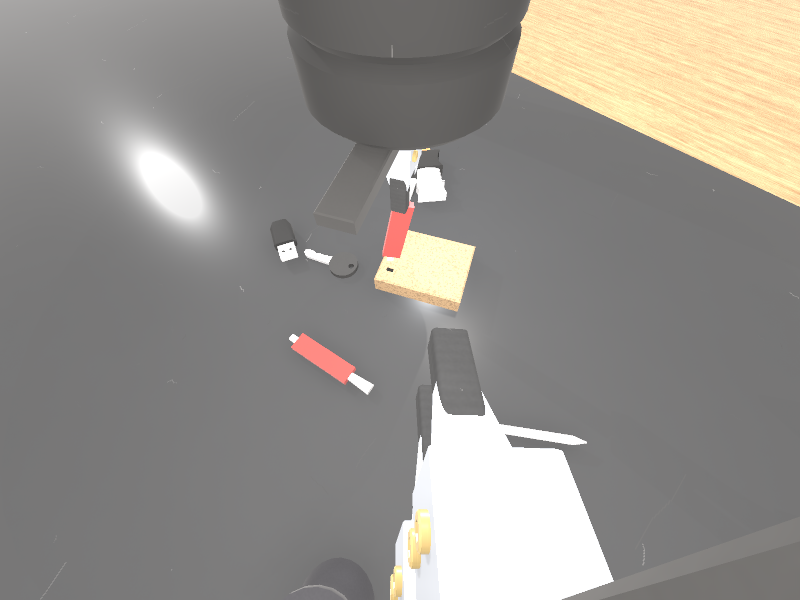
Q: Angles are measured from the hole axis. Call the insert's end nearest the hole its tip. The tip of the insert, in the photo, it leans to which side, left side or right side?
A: left
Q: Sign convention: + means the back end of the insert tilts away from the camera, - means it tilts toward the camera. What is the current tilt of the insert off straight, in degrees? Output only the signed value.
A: +3.6
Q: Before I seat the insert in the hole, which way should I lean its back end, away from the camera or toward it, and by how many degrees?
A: Toward the camera, by 3.6 degrees.
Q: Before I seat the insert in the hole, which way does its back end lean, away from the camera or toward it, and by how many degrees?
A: Away from the camera, by 3.6 degrees.
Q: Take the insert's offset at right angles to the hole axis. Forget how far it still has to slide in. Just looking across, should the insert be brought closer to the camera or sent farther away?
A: closer
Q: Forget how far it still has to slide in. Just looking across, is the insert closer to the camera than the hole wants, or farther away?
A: farther away
